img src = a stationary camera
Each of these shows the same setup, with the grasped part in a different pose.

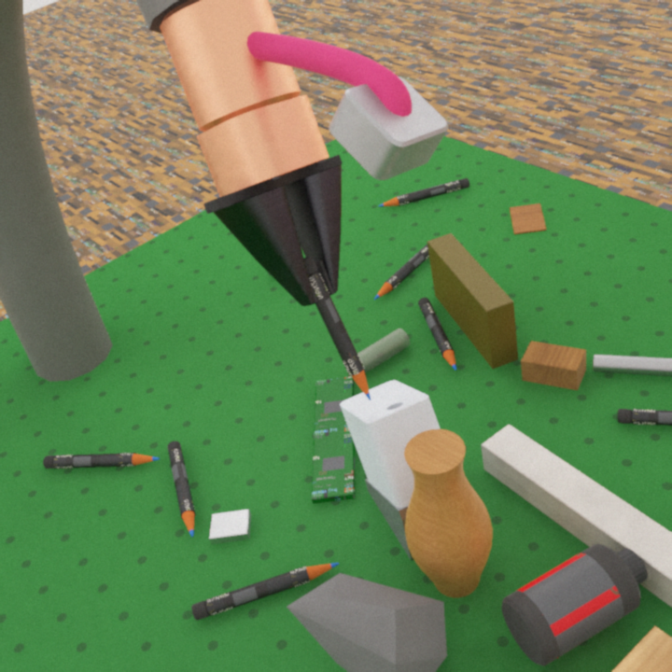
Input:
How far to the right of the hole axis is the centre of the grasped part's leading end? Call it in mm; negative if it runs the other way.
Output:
-12.3

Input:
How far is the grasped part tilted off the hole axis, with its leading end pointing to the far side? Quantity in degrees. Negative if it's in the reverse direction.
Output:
5.5

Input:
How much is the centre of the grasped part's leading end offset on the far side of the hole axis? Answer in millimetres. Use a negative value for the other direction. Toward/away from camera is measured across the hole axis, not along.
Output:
0.0

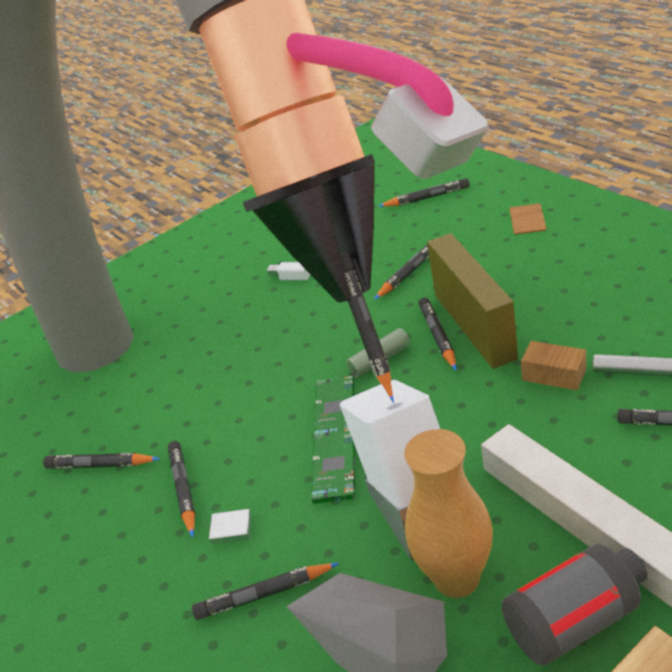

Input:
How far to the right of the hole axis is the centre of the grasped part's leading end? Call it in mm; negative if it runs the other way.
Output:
0.0

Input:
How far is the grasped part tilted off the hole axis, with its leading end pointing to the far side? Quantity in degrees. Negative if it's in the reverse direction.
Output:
0.0

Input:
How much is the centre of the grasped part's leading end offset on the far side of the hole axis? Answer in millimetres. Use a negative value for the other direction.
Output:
0.0

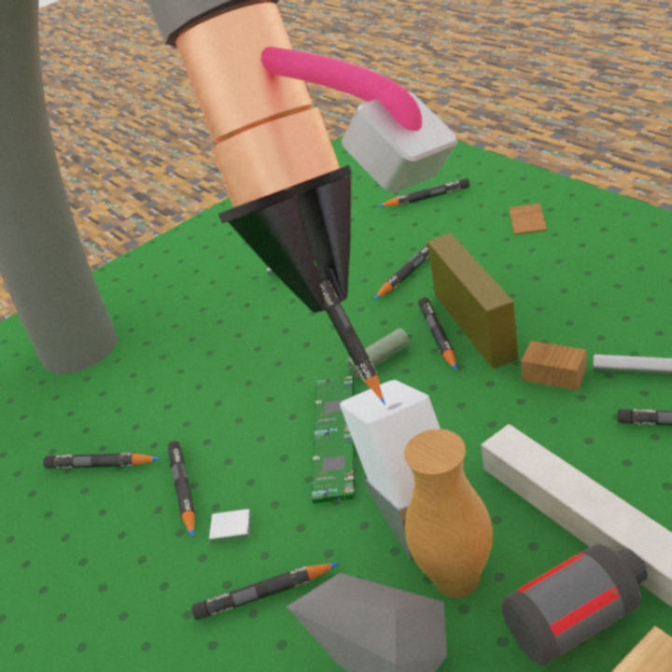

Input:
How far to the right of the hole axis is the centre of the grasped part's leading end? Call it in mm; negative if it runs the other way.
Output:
-5.2

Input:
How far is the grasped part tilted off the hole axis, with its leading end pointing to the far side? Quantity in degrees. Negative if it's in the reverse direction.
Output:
0.2

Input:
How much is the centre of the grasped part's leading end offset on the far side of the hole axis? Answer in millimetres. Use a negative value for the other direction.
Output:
5.7

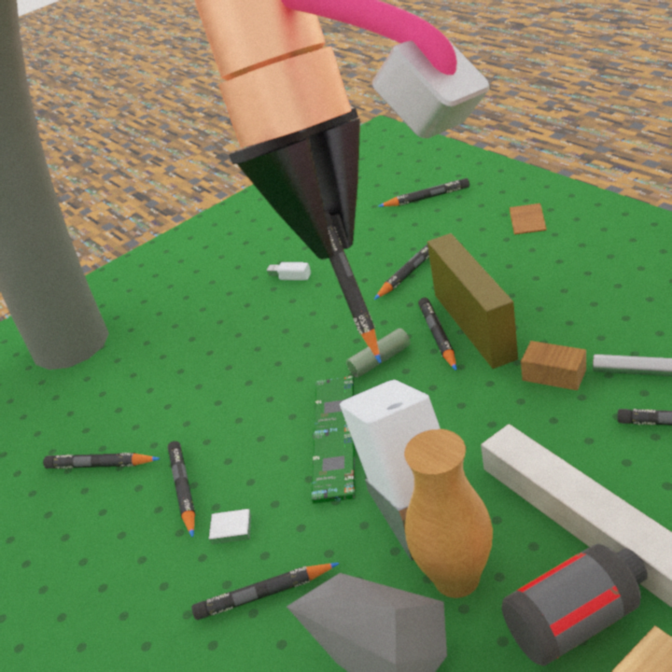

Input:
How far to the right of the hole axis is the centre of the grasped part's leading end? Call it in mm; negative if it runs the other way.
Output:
0.7

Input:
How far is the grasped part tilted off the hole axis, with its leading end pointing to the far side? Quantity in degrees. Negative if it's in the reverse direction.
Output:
-5.4

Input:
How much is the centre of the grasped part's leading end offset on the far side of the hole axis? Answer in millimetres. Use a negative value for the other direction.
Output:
-6.2

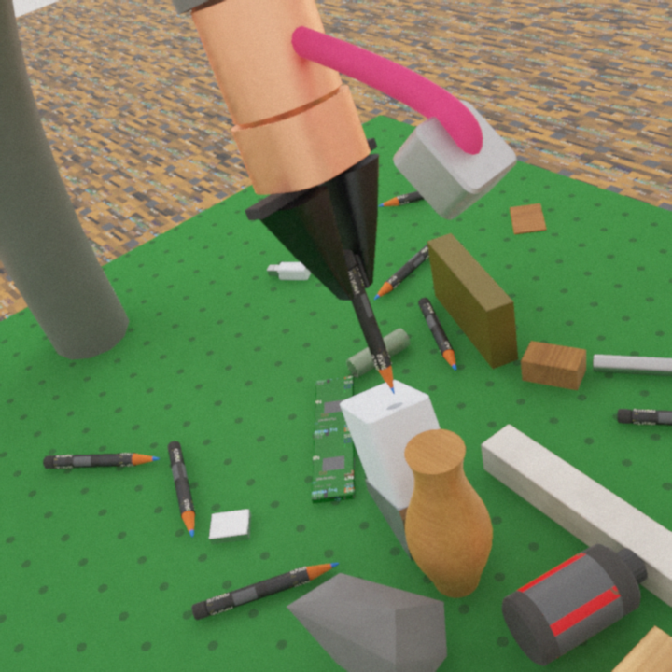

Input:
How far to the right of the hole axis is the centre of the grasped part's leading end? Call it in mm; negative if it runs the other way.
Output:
2.1

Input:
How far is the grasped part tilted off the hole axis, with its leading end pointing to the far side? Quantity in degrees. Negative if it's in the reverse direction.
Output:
12.4

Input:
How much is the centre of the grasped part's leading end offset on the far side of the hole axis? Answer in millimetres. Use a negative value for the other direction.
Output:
1.1

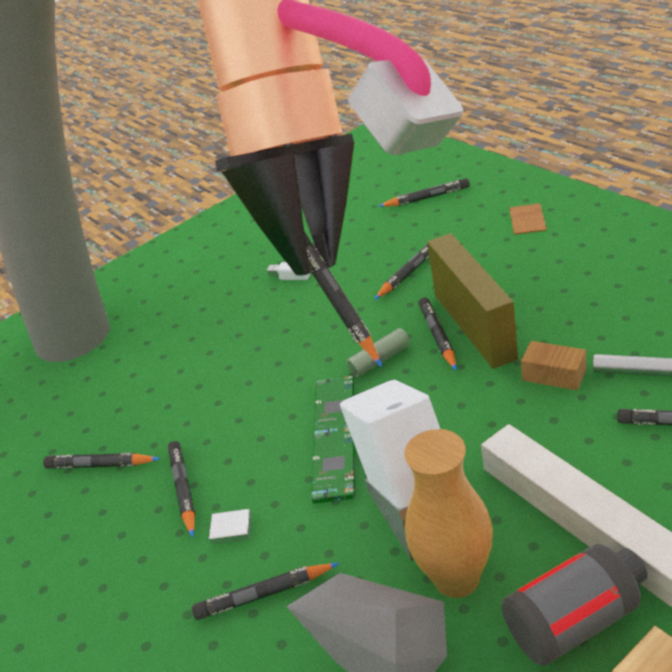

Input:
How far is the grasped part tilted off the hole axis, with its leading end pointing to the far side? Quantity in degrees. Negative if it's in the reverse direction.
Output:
0.2

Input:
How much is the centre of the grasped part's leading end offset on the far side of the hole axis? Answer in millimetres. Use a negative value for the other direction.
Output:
6.4

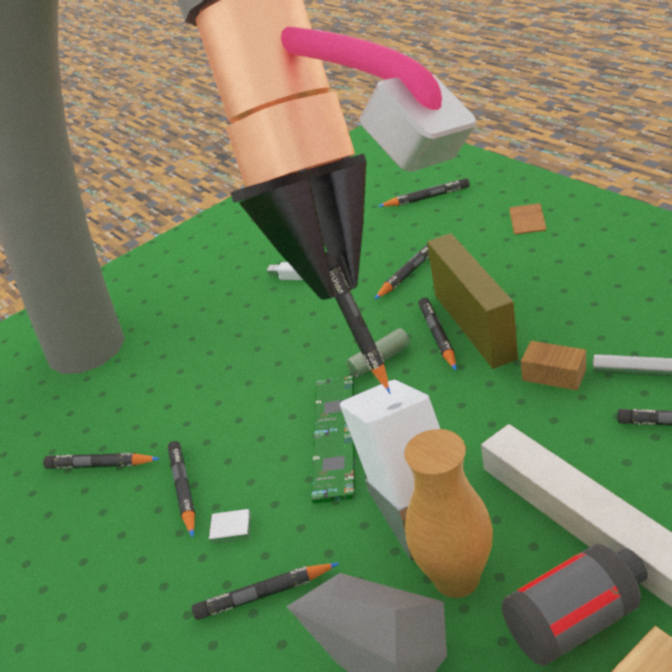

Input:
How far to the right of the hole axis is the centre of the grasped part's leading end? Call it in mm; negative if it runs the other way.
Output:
0.0

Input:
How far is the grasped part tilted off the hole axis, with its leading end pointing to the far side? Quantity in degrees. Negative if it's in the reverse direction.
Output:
3.5

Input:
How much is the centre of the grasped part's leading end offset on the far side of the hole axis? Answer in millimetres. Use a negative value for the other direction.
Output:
3.7

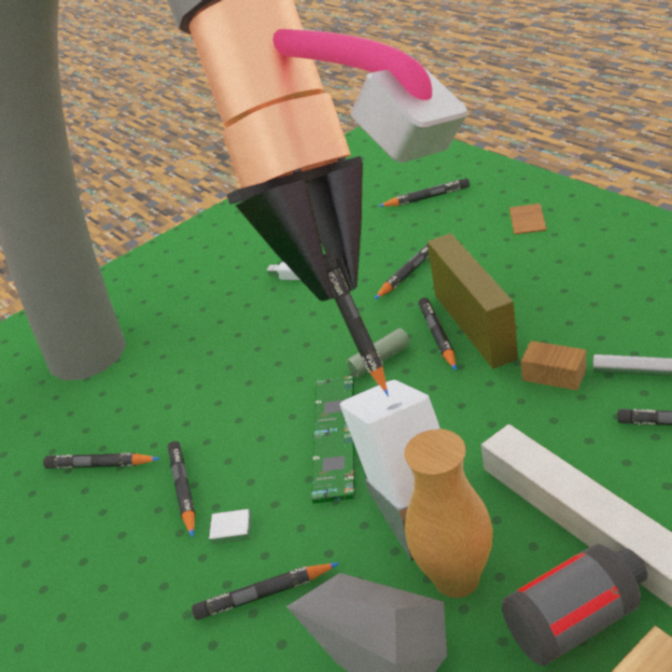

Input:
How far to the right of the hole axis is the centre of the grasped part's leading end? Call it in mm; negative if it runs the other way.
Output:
-1.6

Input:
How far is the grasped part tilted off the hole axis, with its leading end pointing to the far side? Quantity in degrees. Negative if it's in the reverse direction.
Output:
3.9

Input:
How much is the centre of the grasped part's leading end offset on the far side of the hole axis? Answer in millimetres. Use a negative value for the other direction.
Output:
1.9
